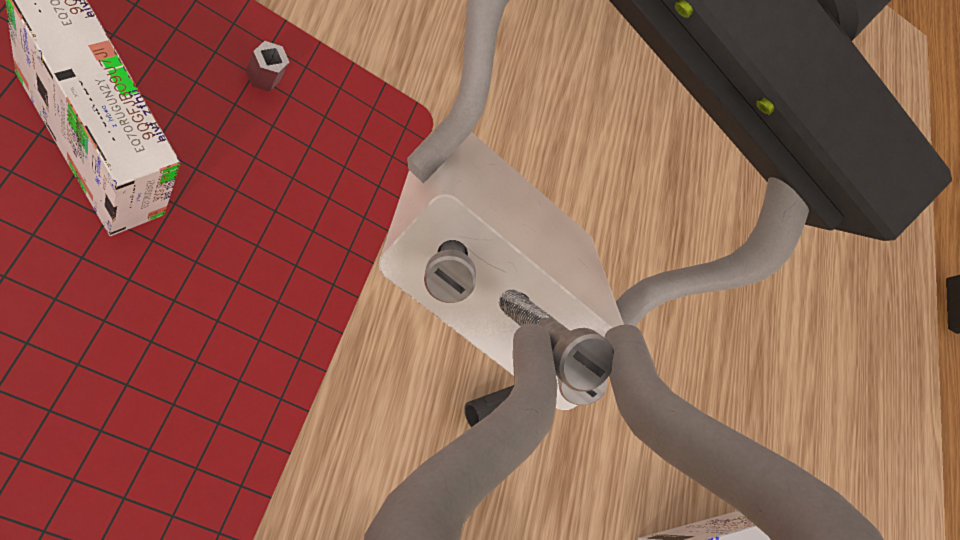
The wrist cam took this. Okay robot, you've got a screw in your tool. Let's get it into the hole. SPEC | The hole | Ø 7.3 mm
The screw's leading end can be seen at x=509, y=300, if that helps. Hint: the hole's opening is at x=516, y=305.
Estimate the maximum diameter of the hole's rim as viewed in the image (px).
30
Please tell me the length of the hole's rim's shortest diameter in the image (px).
26
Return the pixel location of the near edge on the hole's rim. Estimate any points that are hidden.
x=515, y=291
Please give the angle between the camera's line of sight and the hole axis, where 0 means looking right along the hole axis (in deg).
27.1
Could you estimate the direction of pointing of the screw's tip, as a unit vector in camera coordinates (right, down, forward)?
[-0.33, -0.25, 0.91]
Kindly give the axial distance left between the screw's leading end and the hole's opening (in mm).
5.9
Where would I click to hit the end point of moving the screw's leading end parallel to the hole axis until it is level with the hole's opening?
x=509, y=290
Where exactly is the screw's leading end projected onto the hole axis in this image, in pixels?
x=517, y=316
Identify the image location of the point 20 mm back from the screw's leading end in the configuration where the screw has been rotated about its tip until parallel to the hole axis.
x=512, y=343
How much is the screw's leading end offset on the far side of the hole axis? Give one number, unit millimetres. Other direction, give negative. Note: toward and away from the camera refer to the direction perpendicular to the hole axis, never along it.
-4.3
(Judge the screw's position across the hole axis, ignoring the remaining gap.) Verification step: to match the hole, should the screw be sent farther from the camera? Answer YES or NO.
YES
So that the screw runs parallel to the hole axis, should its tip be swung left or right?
right
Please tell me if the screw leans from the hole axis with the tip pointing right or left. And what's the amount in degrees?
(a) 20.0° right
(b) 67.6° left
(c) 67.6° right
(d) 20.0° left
d
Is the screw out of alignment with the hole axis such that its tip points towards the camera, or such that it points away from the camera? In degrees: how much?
6.9° away
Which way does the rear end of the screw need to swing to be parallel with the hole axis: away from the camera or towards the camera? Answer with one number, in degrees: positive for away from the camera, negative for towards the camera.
6.9
